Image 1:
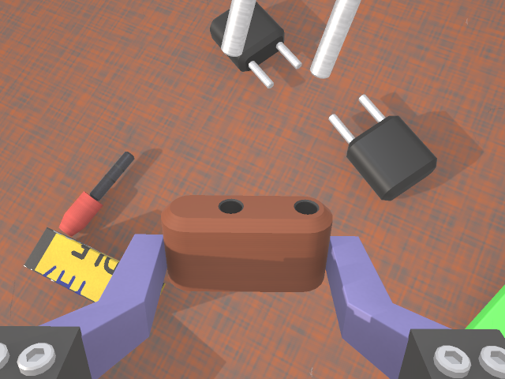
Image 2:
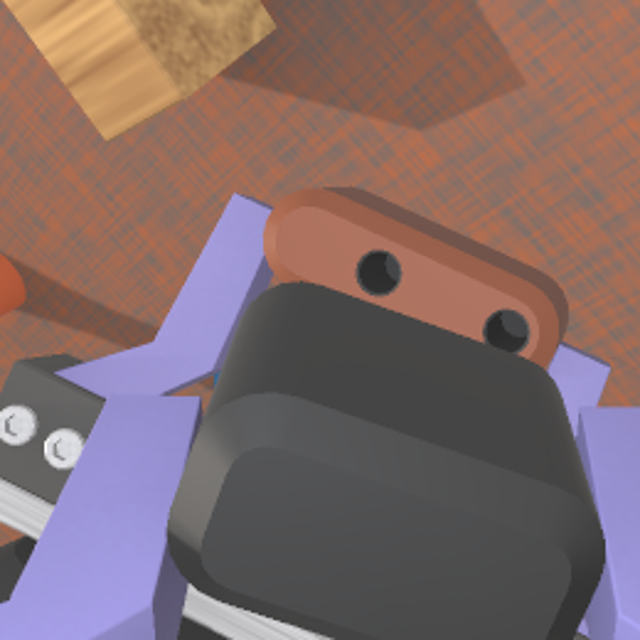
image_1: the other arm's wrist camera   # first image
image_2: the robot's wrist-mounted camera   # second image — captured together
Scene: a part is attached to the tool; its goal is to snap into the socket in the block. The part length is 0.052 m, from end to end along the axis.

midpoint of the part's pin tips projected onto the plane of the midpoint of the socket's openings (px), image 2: (444, 300)

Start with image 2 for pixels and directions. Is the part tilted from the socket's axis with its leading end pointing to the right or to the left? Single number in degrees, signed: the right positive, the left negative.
-10

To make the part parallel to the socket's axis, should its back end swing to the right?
no
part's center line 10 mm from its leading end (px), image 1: (291, 16)
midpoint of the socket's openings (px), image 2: (442, 302)

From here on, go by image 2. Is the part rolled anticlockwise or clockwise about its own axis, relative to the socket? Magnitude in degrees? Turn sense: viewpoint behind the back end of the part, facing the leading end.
anticlockwise, 2°

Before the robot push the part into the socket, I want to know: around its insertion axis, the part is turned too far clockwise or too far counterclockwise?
Too far counterclockwise

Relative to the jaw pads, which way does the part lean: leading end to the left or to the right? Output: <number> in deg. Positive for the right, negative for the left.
0
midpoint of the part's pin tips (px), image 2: (393, 331)
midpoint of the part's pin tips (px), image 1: (275, 63)
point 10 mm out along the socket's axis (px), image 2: (429, 310)
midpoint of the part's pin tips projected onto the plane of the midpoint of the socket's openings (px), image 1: (269, 205)
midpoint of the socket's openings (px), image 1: (268, 206)
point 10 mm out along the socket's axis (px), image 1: (270, 172)
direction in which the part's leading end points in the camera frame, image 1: [-0.26, 0.73, 0.63]

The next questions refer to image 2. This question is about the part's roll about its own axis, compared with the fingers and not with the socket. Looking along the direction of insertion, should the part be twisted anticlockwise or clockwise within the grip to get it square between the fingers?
anticlockwise
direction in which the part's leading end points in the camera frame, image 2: [-0.01, -0.28, 0.96]

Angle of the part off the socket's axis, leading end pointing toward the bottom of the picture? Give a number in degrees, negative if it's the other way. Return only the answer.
-12
